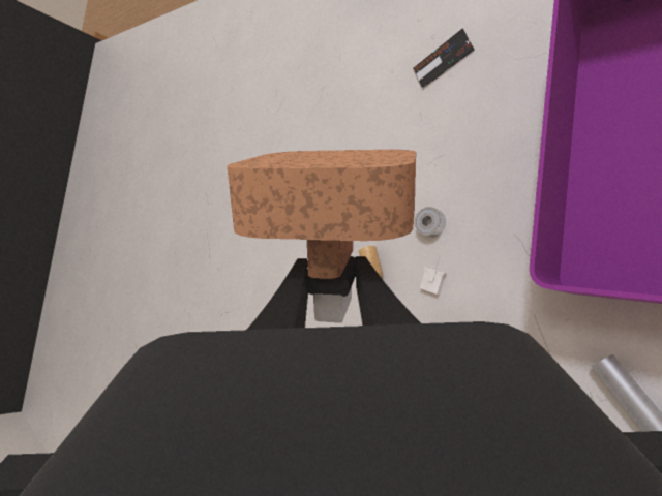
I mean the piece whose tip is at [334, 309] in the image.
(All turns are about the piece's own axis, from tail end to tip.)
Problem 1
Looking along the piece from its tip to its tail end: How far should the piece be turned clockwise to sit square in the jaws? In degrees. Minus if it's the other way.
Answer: 12
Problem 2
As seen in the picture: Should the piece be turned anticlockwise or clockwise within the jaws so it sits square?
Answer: Anticlockwise
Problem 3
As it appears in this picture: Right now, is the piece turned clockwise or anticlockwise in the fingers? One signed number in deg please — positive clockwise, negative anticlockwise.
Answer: 12
